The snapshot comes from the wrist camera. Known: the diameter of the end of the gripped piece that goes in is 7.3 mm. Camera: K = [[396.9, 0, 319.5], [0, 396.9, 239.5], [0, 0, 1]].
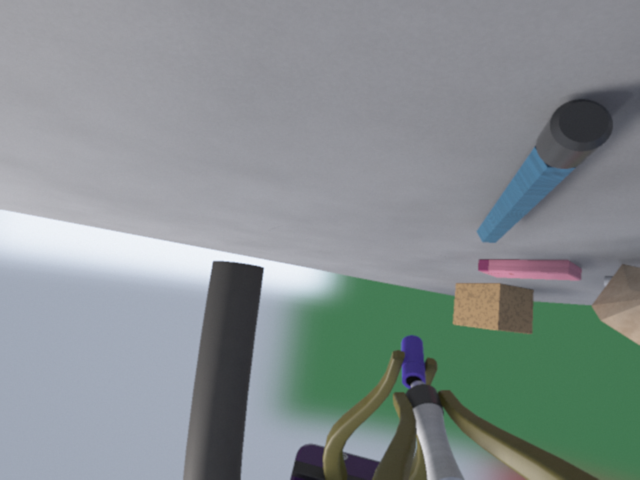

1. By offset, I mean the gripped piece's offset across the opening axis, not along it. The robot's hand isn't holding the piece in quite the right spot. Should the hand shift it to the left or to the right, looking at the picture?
It should shift it to the left.
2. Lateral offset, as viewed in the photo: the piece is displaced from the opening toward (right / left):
Right
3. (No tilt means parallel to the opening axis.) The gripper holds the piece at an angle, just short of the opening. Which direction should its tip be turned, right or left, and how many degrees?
Right, 11 degrees
